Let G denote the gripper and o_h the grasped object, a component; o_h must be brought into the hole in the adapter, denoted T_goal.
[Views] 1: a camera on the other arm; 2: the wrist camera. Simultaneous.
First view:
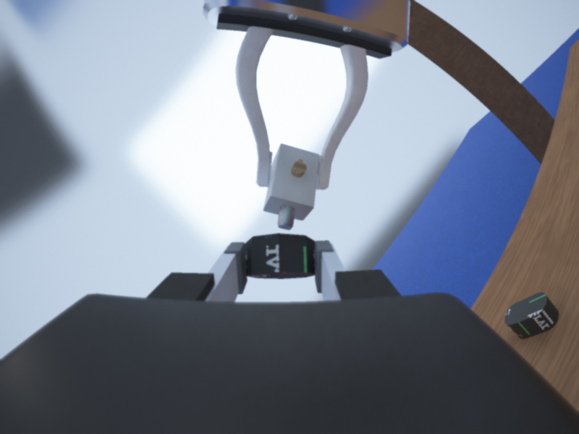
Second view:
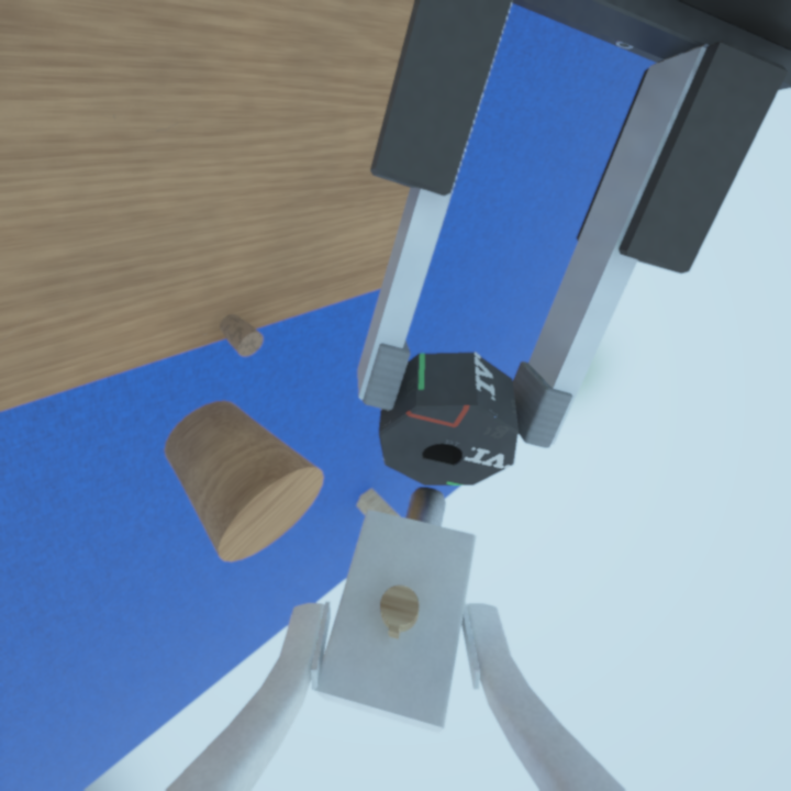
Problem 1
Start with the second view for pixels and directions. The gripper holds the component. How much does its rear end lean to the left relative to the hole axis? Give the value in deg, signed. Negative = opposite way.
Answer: 11
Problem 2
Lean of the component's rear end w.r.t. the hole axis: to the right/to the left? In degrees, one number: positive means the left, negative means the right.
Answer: 11
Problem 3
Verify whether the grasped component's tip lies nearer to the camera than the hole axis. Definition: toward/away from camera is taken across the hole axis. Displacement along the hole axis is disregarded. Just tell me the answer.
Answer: no
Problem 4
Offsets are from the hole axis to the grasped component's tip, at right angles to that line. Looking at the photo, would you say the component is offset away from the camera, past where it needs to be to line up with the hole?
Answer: Yes
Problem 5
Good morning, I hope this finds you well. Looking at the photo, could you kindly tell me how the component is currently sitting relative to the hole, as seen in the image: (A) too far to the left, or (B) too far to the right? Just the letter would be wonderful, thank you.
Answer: A
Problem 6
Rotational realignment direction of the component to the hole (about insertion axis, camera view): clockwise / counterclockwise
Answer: clockwise
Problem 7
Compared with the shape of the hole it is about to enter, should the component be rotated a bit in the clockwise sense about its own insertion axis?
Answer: Yes
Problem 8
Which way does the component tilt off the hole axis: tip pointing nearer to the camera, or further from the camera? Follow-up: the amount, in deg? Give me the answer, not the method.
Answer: 6 deg nearer
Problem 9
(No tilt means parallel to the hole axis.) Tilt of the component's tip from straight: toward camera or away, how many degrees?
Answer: Toward, 6°
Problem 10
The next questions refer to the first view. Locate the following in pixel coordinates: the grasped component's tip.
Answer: (284,227)
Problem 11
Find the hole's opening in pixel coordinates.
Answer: (281,242)
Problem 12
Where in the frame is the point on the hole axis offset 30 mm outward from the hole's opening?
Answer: (281,193)
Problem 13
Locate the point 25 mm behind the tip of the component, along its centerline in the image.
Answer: (290,192)
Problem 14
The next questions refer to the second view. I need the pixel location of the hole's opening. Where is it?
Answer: (442,455)
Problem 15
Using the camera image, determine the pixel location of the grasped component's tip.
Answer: (429,493)
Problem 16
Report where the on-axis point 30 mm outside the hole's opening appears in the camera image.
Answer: (442,558)
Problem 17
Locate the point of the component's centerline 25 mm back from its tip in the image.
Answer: (408,584)
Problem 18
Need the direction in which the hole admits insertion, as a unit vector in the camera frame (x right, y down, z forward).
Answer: [0.06, -0.75, 0.66]
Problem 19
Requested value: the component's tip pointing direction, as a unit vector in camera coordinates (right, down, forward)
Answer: [0.24, -0.80, 0.55]
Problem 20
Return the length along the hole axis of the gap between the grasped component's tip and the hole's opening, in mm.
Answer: 10
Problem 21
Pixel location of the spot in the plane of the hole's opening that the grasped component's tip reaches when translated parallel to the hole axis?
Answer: (430,463)
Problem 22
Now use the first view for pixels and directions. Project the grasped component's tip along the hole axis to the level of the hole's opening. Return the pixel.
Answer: (284,243)
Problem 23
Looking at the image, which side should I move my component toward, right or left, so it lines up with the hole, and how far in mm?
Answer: Left, 2 mm
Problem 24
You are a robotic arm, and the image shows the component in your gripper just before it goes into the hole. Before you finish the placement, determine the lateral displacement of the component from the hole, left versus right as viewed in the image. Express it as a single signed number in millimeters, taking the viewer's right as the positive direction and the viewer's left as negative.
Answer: +2 mm
